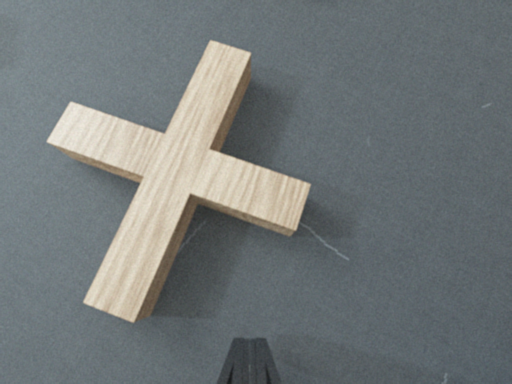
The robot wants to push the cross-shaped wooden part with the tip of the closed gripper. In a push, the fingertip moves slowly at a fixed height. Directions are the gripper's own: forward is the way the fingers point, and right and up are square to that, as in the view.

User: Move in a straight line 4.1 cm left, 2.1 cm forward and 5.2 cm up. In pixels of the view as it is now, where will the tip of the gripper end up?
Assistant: [149, 192]

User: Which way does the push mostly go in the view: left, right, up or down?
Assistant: up

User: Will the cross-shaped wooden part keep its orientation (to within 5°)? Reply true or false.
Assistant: false

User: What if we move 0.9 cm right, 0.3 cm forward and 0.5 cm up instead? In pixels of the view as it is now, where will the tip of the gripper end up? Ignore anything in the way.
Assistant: [275, 330]

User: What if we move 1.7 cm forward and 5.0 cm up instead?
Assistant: [251, 201]
